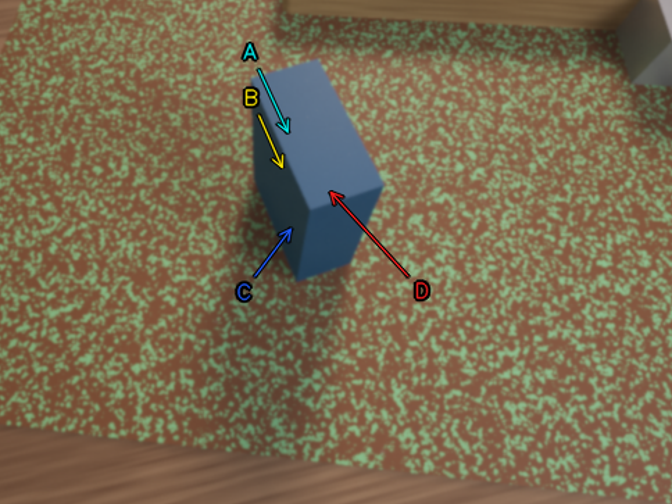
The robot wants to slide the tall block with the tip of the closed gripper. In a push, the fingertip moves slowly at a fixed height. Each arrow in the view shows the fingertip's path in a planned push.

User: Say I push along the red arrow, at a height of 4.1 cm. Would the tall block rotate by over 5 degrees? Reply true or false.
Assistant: false
